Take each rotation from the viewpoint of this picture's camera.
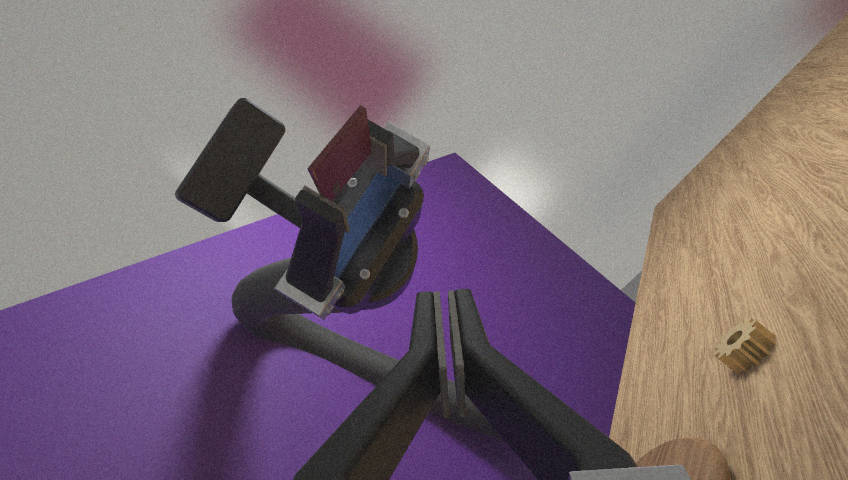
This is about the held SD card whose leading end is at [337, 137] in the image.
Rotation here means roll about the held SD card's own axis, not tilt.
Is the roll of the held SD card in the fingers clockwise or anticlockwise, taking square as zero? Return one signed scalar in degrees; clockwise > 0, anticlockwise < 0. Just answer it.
5
